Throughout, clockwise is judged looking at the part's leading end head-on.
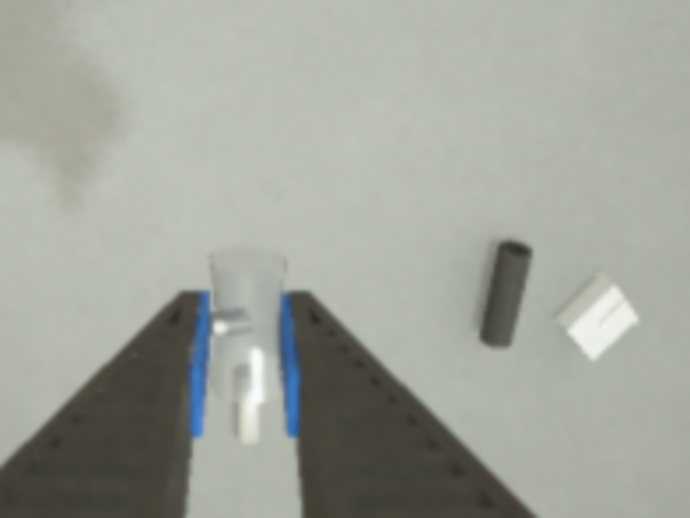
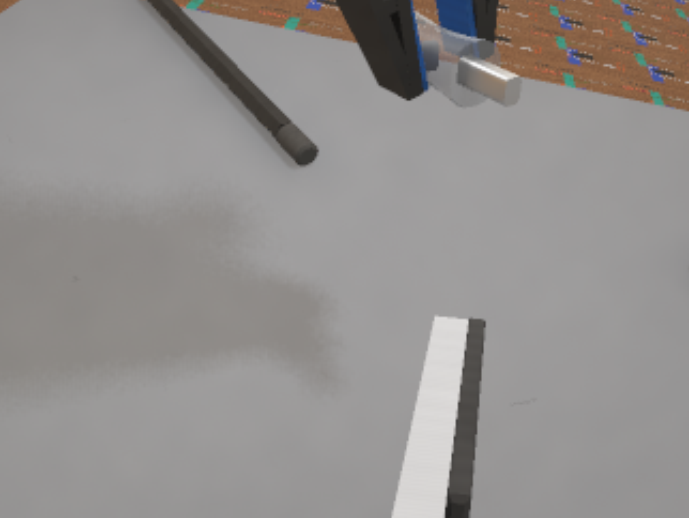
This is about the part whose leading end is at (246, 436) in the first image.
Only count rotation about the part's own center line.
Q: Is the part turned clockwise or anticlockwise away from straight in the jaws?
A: clockwise
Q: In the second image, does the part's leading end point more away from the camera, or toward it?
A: toward
